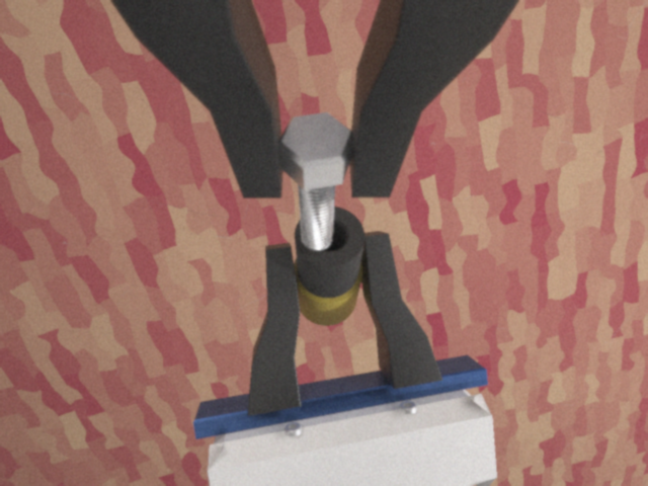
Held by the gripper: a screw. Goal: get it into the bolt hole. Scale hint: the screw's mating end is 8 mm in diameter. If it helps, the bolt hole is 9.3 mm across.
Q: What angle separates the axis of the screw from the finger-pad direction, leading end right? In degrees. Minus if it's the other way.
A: 0
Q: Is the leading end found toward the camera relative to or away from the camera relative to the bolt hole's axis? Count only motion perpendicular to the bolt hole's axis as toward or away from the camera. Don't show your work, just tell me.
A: toward
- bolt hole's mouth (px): [329, 234]
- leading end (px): [316, 237]
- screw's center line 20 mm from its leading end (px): [316, 190]
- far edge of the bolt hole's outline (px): [329, 220]
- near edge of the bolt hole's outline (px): [329, 250]
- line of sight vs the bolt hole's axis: 31°
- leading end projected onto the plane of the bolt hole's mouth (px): [316, 242]
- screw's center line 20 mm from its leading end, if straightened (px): [316, 190]
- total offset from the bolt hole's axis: 4 mm
